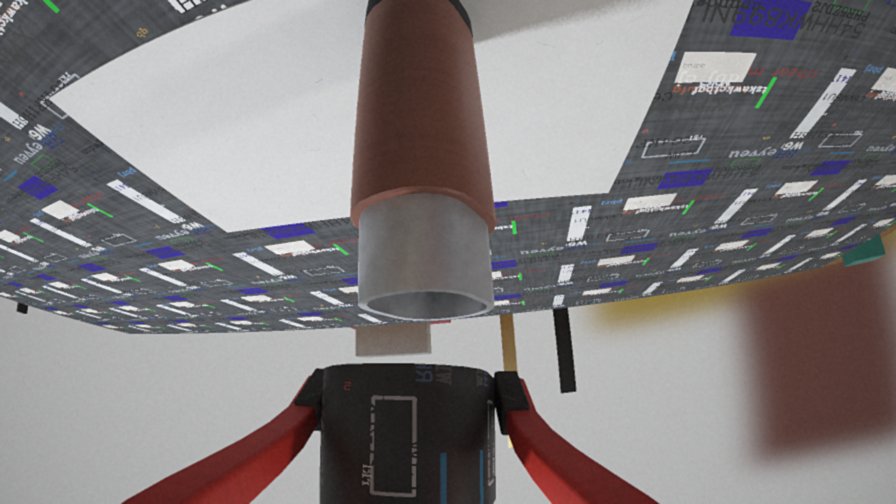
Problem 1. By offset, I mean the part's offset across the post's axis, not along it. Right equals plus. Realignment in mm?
5 mm
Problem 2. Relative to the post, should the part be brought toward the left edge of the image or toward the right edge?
It should be brought toward the right edge.
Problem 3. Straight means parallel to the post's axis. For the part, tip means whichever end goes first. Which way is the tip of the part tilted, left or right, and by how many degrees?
Right, 3 degrees
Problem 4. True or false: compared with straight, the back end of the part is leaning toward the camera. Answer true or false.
true
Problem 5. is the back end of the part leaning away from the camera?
no
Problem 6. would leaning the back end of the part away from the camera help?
yes
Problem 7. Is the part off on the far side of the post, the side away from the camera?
No
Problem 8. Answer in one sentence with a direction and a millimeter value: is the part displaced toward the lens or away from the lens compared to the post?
It is displaced 8 mm toward the lens.
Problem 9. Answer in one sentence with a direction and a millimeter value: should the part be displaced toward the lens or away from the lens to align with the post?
It should be displaced 8 mm away from the lens.
